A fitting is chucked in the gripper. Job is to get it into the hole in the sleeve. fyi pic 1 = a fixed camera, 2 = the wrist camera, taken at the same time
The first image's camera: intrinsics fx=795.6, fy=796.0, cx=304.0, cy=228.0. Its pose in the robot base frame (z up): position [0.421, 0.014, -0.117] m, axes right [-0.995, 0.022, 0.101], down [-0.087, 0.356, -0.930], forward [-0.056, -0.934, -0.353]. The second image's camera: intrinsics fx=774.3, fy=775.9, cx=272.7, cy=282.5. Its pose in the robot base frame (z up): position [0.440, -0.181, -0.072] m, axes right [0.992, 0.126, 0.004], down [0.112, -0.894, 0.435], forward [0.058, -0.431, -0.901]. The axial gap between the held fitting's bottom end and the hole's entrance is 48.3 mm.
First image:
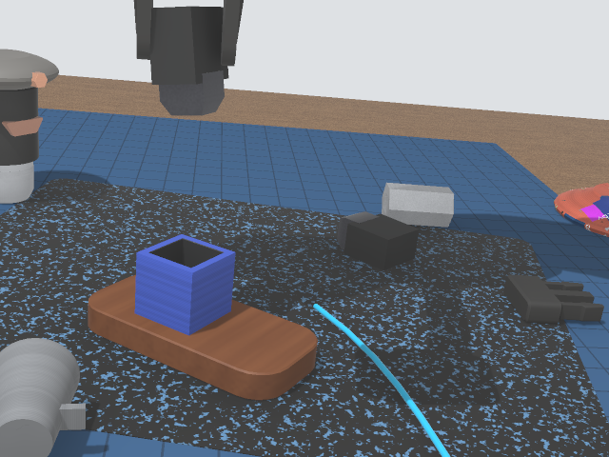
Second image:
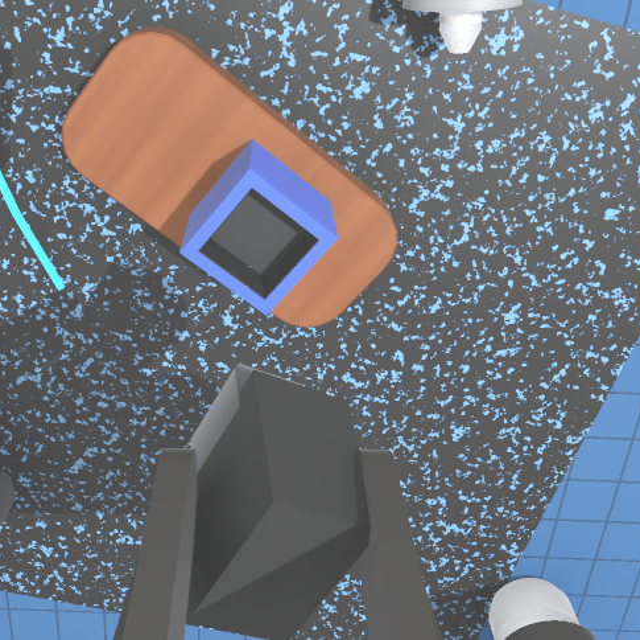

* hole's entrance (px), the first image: (186, 252)
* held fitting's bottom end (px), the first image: (193, 113)
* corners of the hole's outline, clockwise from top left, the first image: (149, 252), (182, 238), (223, 252), (191, 267)
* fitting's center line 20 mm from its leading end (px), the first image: (189, 53)
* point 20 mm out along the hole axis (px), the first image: (189, 199)
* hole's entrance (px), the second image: (258, 245)
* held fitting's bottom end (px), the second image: (254, 397)
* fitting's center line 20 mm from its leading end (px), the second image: (268, 490)
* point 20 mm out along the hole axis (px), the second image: (257, 285)
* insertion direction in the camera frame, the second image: [0.00, -0.43, 0.90]
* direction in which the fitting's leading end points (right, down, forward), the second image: [-0.12, -0.54, 0.83]
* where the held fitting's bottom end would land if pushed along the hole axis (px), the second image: (258, 274)
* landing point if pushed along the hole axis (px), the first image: (186, 244)

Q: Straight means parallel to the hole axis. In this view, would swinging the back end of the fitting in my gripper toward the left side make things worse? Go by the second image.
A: No

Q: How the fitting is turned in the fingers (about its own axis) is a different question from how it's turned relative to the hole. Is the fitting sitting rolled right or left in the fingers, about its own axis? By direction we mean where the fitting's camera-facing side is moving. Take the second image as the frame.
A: right

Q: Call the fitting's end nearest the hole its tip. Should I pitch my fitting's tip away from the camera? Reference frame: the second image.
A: Yes.

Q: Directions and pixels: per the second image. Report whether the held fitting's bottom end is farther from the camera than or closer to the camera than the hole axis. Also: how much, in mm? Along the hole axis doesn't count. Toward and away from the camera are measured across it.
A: 6.9 mm farther

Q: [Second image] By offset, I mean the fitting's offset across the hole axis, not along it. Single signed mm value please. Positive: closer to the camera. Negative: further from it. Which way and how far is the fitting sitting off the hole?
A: -6.9

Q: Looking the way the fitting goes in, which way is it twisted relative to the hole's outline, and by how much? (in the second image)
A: Counterclockwise, 12.0°

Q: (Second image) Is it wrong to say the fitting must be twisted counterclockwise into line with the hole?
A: Yes

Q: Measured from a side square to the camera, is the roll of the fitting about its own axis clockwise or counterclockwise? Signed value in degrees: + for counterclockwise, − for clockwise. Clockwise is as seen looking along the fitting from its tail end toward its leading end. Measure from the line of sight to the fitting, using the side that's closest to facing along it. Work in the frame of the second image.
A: -33.4

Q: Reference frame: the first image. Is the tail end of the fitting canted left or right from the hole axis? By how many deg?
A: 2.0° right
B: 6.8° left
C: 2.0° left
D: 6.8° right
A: B

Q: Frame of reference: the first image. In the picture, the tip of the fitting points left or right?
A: right
